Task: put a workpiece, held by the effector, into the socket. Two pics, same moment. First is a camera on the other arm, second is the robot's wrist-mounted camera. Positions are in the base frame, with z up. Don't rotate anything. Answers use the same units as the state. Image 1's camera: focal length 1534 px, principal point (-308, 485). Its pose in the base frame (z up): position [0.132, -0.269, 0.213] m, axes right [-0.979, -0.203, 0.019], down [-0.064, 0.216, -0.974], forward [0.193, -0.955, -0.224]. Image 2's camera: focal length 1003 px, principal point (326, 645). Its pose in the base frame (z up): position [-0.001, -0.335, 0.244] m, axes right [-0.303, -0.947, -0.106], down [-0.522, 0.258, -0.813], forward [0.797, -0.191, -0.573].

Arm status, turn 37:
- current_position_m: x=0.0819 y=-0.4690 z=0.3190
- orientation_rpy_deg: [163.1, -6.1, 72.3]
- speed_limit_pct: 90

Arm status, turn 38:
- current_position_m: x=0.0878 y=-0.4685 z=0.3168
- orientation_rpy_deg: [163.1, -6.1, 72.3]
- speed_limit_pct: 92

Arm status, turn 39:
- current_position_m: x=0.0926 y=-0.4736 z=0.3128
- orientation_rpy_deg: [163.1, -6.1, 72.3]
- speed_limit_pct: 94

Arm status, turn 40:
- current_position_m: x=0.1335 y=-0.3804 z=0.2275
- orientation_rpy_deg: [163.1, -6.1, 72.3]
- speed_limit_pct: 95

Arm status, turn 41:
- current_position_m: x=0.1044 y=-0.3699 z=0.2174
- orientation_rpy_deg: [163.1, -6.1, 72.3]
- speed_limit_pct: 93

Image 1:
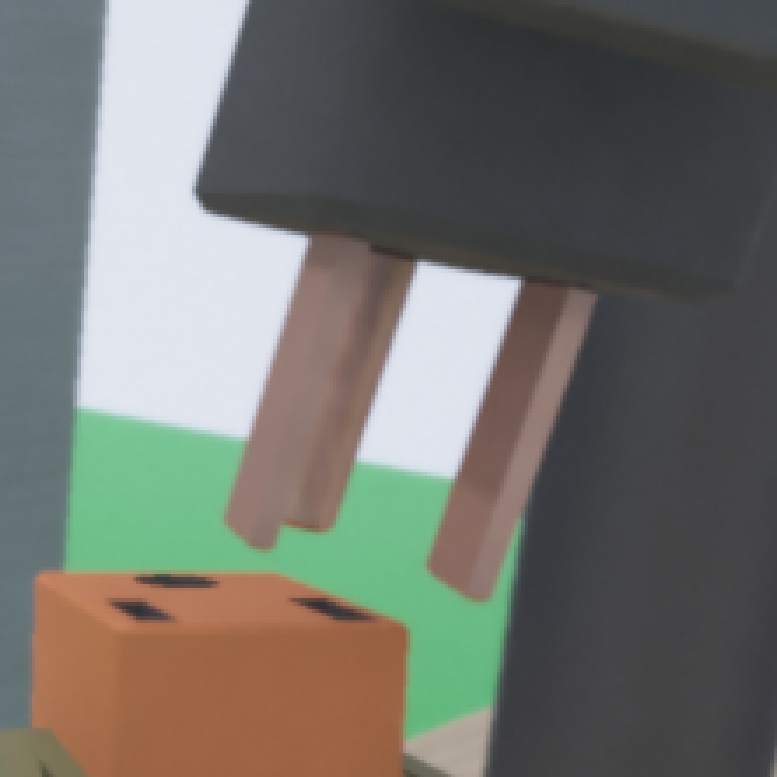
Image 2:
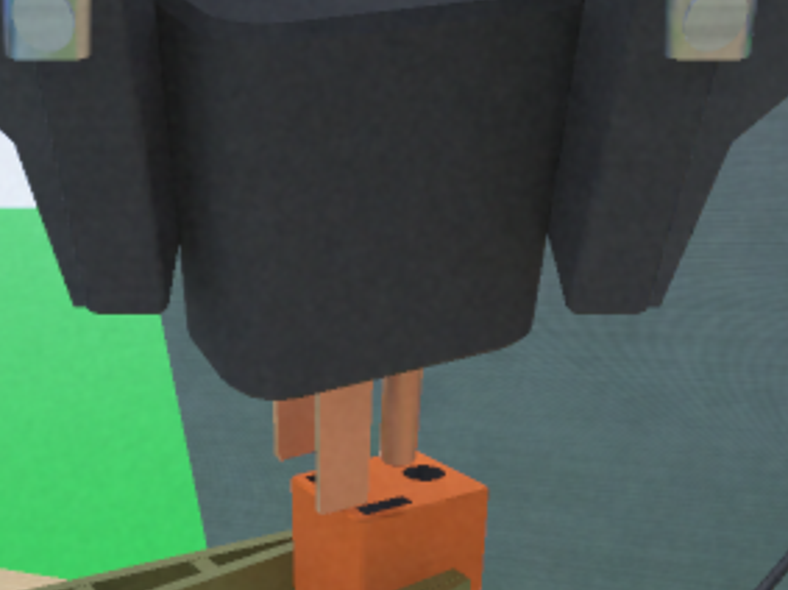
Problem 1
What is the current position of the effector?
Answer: x=0.1044 y=-0.3699 z=0.2174

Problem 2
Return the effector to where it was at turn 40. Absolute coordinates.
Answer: x=0.1335 y=-0.3804 z=0.2275

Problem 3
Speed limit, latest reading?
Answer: 93%
